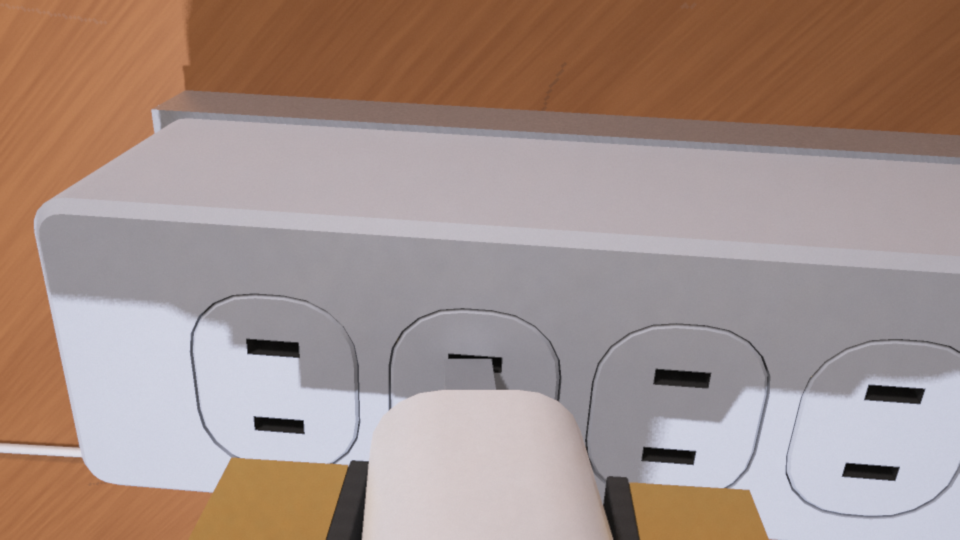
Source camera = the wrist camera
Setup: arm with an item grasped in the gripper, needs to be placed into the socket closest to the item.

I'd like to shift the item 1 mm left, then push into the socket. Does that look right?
No. That move goes the wrong way. Tilt the item's rear end 8° left, pivoting on its tip. Move the item 1 mm right. Then slide it straight in.
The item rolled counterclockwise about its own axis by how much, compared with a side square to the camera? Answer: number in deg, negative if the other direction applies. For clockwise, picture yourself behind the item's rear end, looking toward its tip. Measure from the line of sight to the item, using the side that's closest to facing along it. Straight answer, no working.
-6
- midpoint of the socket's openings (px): [473, 402]
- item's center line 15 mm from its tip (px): [472, 473]
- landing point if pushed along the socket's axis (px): [466, 400]
